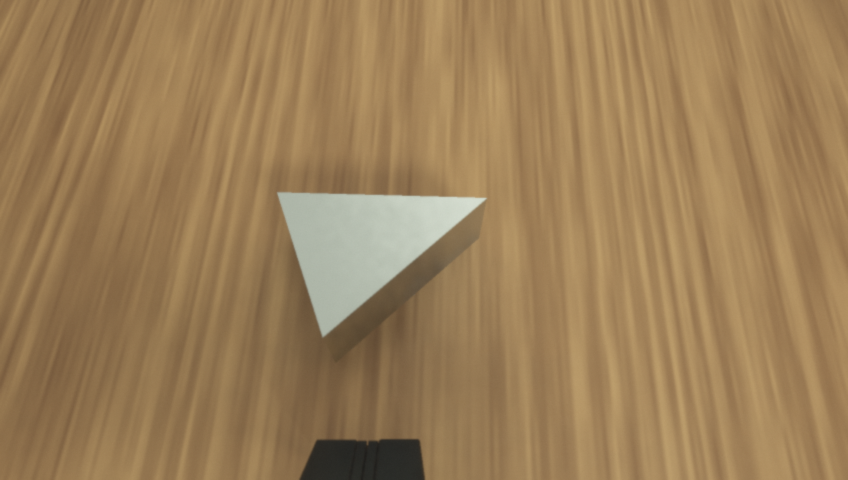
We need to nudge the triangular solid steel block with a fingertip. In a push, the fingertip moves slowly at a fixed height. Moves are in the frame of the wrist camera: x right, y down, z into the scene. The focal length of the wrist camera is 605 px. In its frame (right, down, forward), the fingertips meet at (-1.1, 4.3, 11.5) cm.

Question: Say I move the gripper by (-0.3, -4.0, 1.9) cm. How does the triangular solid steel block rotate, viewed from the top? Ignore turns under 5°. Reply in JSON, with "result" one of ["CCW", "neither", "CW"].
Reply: {"result": "CW"}
